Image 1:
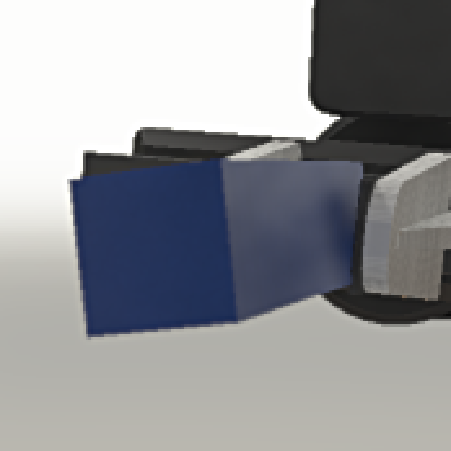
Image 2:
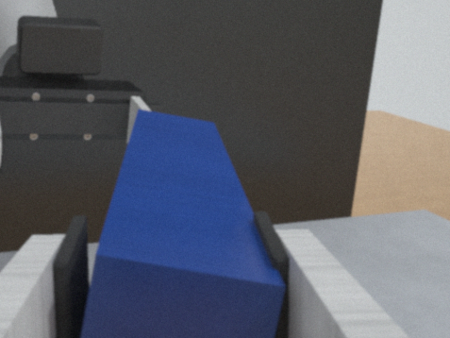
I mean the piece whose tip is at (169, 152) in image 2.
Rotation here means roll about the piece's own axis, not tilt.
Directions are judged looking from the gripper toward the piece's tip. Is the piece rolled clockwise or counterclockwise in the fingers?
Clockwise
